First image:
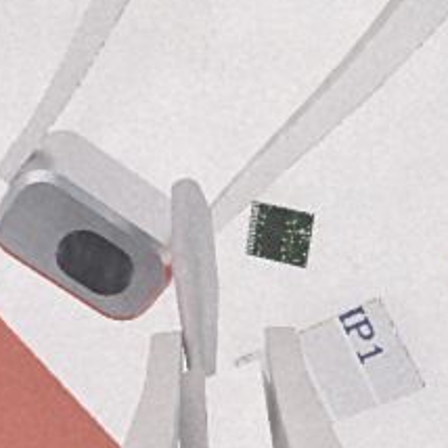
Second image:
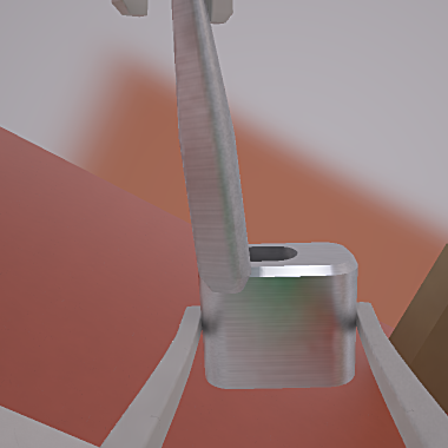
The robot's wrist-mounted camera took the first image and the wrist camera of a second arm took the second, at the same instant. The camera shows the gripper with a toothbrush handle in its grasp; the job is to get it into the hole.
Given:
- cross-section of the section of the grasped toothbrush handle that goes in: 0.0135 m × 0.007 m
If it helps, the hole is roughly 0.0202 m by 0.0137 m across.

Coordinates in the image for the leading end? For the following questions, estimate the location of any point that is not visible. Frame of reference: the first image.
(190, 195)
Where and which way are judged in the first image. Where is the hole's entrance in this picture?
(95, 263)
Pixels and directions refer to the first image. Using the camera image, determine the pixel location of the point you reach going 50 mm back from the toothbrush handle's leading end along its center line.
(198, 317)
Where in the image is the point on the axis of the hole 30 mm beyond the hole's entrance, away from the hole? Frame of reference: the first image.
(80, 323)
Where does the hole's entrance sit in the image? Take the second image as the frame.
(262, 253)
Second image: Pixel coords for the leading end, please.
(227, 289)
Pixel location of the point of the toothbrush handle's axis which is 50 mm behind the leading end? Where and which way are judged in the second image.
(196, 66)
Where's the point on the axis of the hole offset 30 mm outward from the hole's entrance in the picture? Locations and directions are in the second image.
(259, 149)
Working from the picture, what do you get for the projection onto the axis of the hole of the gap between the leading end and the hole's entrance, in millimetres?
0.6 mm
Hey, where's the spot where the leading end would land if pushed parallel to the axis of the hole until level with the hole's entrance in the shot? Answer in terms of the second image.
(227, 292)
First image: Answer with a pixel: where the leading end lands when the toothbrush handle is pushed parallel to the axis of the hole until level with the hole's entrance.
(190, 195)
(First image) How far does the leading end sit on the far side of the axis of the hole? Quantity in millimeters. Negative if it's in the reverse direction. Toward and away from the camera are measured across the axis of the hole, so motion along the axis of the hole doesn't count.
-20.8
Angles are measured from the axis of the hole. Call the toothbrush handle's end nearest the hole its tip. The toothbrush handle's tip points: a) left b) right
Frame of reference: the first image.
a
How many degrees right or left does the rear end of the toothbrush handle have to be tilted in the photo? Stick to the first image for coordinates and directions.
2.3° left.
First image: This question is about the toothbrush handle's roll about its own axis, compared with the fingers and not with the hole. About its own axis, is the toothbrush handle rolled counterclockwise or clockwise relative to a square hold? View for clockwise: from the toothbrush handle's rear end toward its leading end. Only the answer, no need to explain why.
counterclockwise
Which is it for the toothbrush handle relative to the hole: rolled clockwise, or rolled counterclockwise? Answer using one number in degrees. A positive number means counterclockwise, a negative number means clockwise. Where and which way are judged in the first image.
-31.1
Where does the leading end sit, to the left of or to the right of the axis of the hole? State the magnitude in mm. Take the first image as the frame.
right, 20.4 mm
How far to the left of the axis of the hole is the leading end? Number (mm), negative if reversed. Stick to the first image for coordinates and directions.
-20.4
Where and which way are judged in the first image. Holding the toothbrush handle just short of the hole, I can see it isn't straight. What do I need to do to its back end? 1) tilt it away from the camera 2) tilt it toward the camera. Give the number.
2
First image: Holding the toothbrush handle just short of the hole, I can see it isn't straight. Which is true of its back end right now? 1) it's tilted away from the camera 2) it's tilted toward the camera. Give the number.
1
